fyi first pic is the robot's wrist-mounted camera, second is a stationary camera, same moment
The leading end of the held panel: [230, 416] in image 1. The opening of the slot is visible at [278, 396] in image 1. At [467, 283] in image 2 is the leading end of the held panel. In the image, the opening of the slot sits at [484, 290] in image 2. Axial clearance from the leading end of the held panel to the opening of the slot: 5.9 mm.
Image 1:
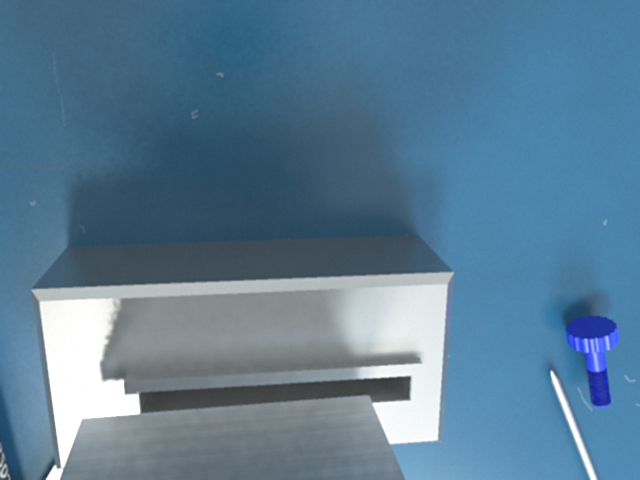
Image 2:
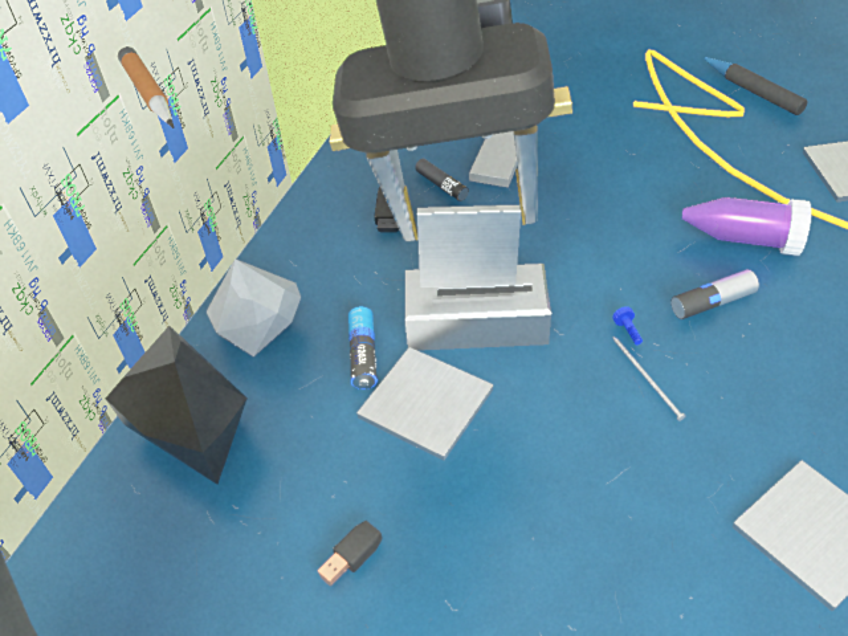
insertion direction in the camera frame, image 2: [0.06, 0.66, 0.75]
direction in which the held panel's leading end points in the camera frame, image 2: [0.03, 0.66, 0.75]
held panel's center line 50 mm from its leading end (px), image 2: [468, 216]
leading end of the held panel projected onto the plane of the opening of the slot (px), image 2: [468, 290]
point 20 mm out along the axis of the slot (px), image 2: [484, 264]

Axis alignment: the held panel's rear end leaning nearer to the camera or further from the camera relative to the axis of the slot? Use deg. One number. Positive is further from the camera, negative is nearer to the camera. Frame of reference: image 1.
0.0
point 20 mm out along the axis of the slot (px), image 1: [286, 459]

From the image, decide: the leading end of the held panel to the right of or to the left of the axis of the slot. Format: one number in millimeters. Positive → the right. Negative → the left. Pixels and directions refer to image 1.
-9.3

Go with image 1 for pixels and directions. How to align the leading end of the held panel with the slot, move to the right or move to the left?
right
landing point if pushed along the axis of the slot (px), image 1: [230, 399]
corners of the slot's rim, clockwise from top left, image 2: [437, 288], [532, 284], [532, 291], [437, 295]
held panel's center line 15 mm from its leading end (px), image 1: [232, 467]
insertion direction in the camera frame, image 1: [-0.12, -0.29, 0.95]

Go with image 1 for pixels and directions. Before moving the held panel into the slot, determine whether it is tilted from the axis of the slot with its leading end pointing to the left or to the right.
left

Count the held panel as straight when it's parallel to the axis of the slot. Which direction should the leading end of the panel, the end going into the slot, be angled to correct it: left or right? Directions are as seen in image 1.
right
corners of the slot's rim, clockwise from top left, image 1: [138, 393], [411, 376], [410, 399], [140, 417]
